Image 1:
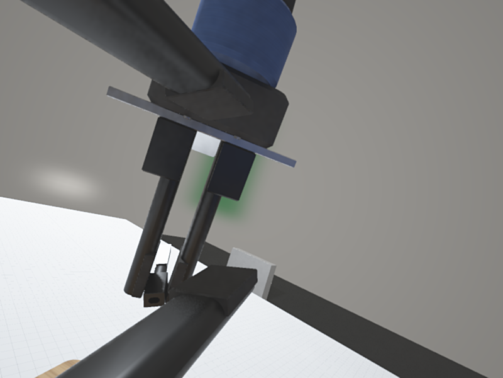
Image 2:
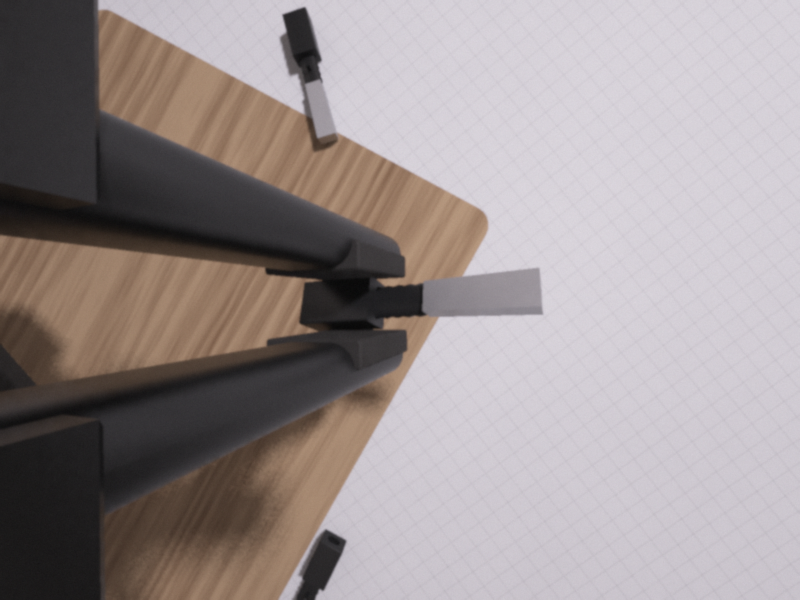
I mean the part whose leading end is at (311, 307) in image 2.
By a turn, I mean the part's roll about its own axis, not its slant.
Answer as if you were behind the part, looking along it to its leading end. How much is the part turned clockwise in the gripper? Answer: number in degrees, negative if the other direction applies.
16.8

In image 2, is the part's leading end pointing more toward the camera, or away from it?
away

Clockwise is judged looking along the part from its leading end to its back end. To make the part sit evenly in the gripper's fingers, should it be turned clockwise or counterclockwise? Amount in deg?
clockwise, 16.8 degrees
